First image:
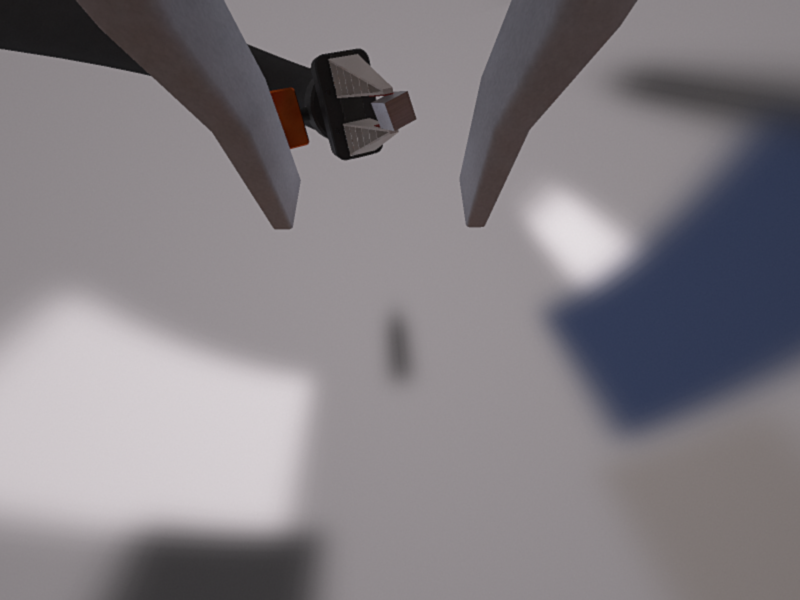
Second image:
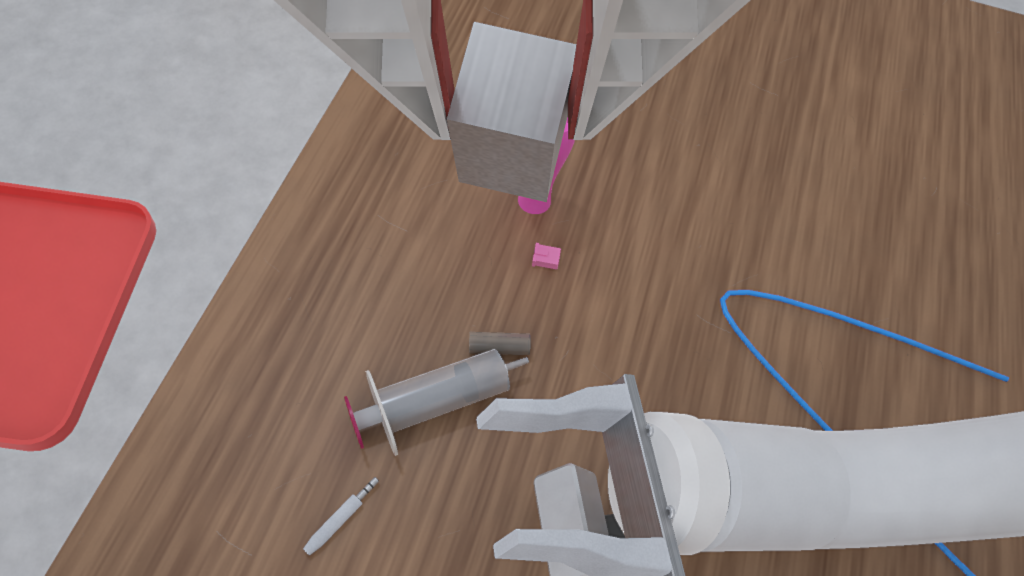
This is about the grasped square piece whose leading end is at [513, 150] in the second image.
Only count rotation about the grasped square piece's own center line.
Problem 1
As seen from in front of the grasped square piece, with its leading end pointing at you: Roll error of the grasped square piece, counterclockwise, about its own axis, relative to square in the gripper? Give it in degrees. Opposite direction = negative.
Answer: +14
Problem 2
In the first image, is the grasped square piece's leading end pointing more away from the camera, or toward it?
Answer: Toward
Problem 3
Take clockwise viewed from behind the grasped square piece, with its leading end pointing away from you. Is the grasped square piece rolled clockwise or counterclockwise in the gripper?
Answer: Clockwise
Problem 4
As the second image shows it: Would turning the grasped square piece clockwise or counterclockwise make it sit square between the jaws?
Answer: Counterclockwise
